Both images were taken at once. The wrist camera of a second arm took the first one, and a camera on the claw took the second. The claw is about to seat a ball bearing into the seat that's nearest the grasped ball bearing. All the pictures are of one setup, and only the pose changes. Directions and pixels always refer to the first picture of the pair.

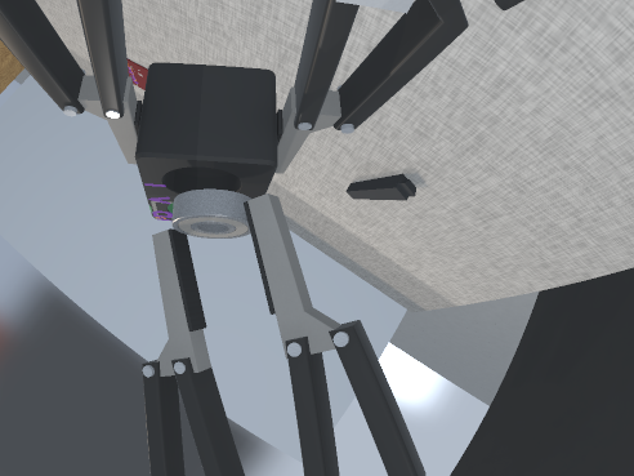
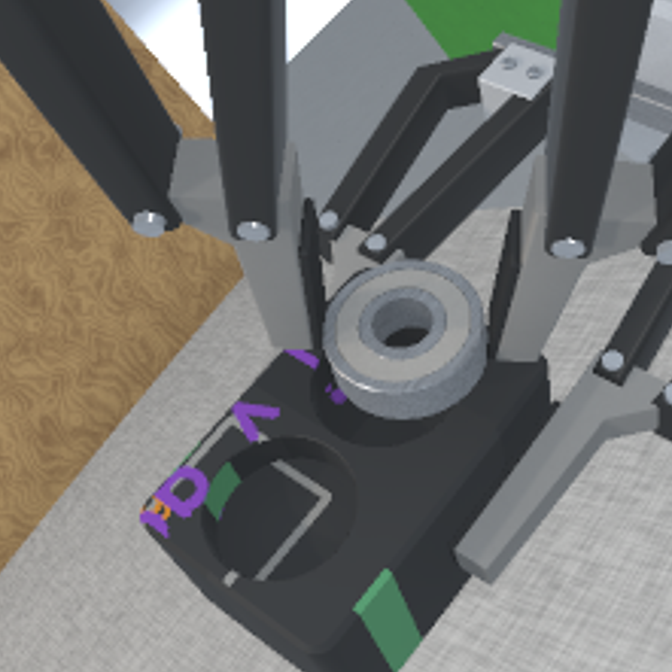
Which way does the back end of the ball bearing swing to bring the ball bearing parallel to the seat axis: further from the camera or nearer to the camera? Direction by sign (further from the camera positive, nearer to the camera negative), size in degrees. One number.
0
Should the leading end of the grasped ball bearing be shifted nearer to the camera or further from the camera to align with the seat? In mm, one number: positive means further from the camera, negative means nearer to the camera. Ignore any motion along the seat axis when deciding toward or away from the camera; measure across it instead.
3.6

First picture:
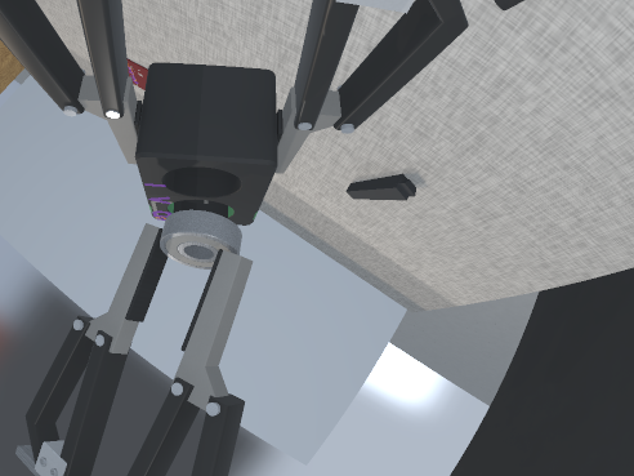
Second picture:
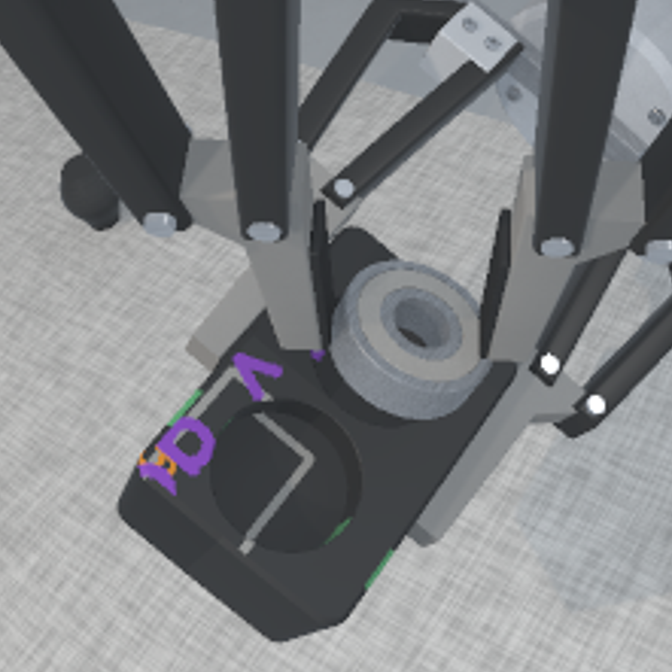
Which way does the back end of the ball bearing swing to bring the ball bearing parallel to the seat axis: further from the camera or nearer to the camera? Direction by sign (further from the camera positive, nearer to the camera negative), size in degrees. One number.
13
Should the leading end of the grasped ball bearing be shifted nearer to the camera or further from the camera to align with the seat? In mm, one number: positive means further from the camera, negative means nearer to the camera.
-6.1

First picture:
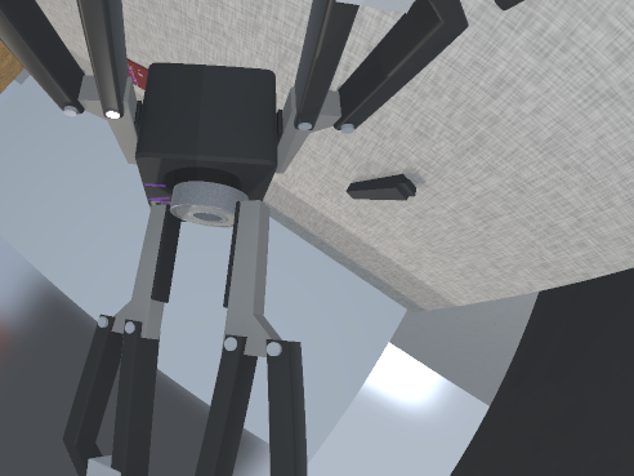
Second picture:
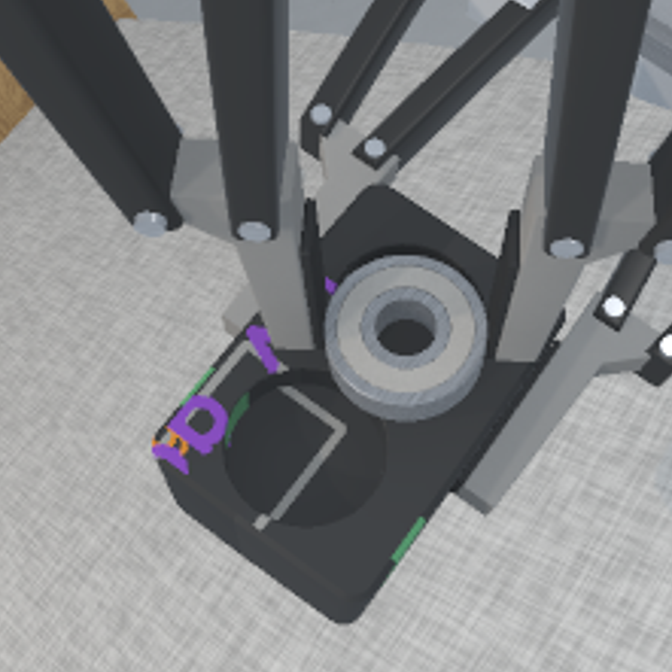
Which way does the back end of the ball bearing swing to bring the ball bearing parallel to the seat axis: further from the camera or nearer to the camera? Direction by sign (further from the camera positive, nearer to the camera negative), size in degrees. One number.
-3
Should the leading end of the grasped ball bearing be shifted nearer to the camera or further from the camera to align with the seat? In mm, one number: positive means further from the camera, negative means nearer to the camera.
-6.7
